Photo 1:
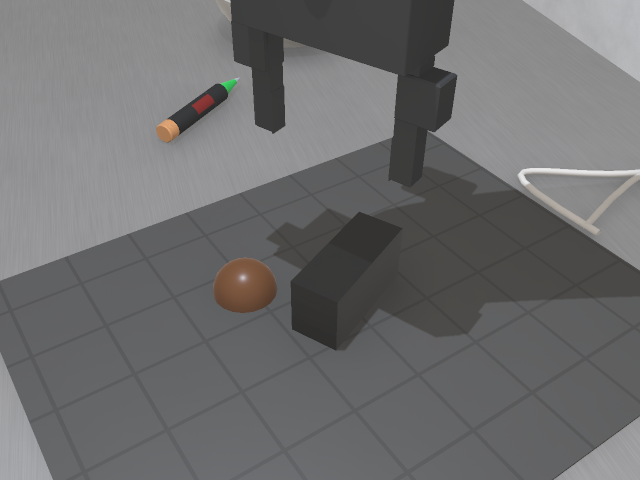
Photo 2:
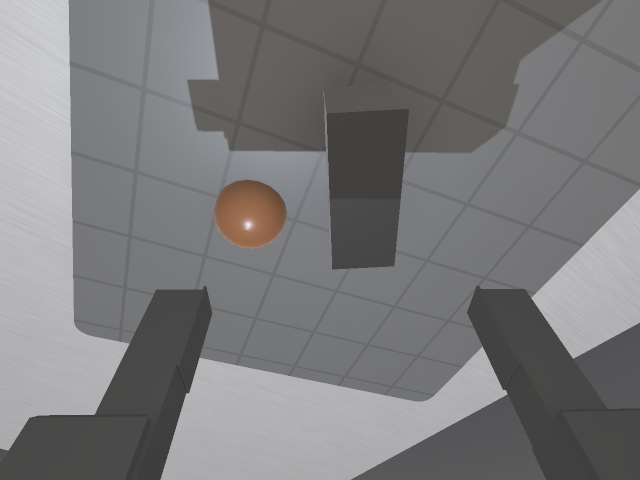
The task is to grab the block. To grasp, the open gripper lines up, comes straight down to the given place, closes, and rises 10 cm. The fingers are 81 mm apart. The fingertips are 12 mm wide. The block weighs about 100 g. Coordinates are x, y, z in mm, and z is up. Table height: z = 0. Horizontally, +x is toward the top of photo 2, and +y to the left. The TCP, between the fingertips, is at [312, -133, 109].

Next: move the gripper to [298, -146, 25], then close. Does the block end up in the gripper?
Yes.

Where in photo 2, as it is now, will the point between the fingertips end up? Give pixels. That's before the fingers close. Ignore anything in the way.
[354, 202]

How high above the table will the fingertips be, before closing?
25 mm

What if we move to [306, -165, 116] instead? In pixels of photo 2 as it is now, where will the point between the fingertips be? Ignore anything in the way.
[448, 326]

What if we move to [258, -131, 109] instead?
[332, 396]
